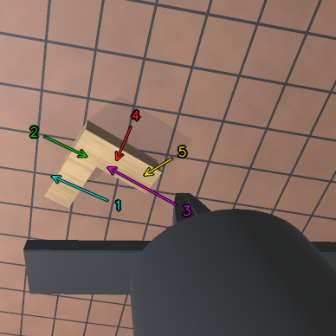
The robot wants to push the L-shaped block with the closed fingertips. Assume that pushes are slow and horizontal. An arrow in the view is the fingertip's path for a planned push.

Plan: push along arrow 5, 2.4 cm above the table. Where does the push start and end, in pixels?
From [171, 158] to [145, 174]

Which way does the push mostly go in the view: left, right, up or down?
left

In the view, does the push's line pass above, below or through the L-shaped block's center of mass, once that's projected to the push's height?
Below it

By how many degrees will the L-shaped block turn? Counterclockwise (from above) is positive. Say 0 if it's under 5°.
-14
